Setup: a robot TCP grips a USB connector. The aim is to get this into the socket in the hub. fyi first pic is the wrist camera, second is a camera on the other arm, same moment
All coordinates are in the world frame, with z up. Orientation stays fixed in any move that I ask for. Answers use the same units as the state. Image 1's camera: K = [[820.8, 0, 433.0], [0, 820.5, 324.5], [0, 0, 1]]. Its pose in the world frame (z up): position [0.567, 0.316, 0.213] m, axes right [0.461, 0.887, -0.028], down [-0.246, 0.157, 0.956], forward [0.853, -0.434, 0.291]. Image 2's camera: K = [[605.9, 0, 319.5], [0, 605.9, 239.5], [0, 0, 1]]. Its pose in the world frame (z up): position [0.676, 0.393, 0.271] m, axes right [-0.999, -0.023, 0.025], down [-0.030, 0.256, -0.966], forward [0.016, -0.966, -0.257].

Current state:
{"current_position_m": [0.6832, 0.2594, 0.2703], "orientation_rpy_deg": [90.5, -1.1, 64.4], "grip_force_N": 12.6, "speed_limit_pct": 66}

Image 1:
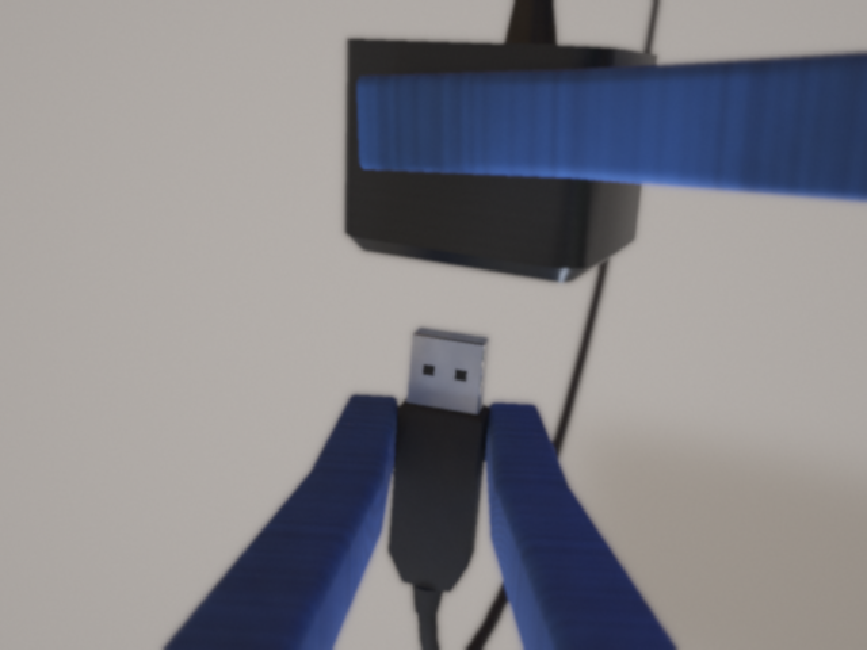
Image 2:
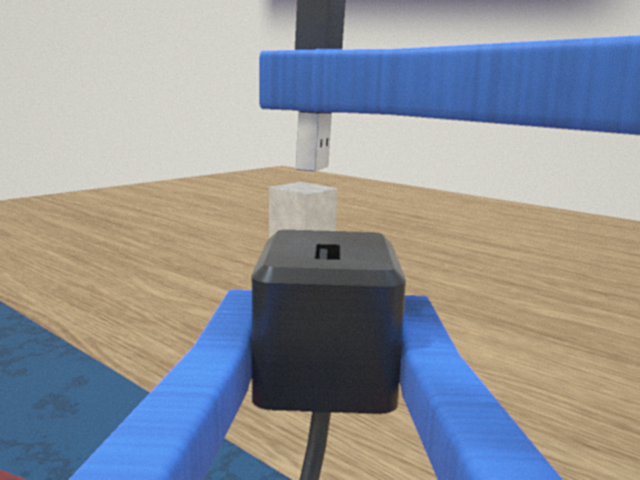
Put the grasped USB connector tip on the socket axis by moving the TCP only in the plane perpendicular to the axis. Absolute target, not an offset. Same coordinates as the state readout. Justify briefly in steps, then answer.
Now at [0.6832, 0.2594, 0.2703]
Move by [-0.0039, 0.0112, 0.0002]
x: 0.6832 - 0.0039 = 0.6793
y: 0.2594 + 0.0112 = 0.2706
z: 0.2703 + 0.0002 = 0.2705
Answer: [0.6793, 0.2706, 0.2705]

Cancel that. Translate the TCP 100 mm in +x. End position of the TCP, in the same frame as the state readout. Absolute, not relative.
[0.7832, 0.2594, 0.2703]
